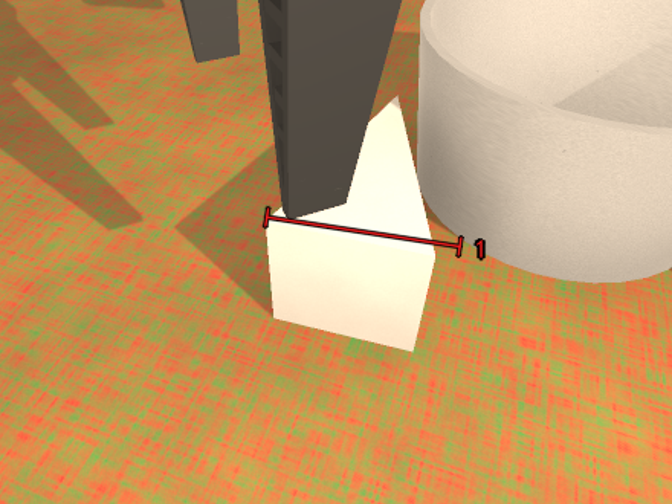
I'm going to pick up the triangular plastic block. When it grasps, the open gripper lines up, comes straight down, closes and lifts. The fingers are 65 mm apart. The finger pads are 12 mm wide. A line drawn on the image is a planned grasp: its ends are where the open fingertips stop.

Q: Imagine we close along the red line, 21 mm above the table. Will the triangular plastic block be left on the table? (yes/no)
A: no
